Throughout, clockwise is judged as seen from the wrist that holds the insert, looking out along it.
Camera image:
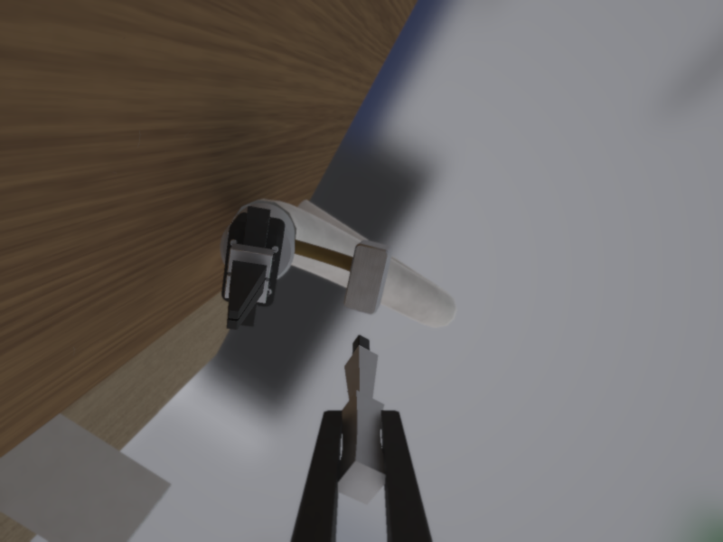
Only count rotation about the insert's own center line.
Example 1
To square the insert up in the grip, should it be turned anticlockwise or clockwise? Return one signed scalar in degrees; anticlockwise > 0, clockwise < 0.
32
